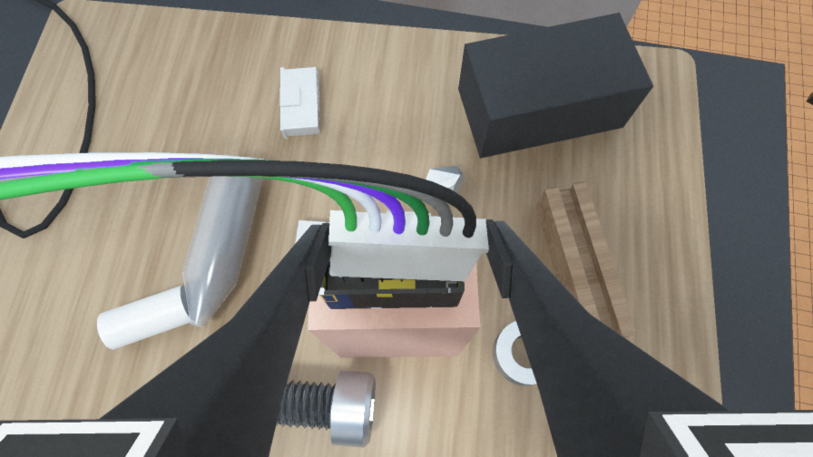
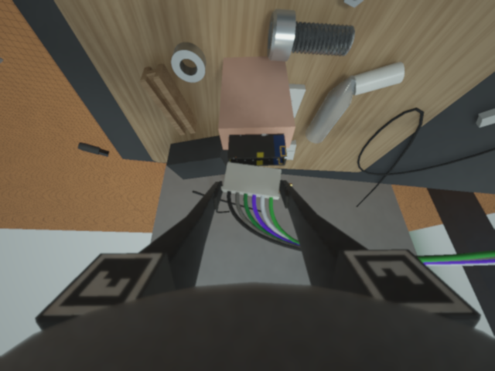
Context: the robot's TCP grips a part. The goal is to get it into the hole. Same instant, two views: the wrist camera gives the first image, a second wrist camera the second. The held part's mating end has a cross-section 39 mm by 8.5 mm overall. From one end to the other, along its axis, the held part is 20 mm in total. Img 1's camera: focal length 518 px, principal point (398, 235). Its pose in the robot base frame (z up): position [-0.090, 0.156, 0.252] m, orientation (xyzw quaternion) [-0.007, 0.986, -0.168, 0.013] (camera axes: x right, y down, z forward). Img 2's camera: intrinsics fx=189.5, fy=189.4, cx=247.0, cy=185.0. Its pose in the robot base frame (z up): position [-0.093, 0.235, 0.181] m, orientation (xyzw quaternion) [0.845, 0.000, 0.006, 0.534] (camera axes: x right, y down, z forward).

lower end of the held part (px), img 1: (398, 265)
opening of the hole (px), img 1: (391, 273)
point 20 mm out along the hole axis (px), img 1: (388, 253)
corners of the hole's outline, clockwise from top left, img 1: (324, 259), (458, 257), (459, 287), (323, 290)
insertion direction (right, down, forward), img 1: [0.02, 0.33, 0.94]
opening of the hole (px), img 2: (257, 161)
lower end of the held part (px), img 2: (254, 167)
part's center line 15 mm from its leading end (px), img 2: (251, 187)
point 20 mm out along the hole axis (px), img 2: (258, 186)
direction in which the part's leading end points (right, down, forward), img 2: [0.15, -0.96, 0.25]
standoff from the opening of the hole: 4.0 mm
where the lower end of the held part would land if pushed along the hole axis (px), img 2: (254, 162)
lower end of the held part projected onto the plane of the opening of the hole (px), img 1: (399, 269)

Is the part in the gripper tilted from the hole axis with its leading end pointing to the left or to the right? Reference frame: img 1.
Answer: left

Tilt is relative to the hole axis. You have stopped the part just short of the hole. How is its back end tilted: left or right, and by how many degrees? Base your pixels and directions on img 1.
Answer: Right, 11°

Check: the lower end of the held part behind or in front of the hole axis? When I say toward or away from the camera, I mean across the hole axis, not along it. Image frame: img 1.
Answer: behind

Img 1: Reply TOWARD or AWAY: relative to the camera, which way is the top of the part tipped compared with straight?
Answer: AWAY

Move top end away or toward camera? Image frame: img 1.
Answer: toward

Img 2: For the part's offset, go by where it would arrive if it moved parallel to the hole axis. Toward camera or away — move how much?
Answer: 1.1 mm toward the camera.

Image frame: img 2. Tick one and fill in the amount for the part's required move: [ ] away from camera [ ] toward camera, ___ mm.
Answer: Toward camera, 1.1 mm
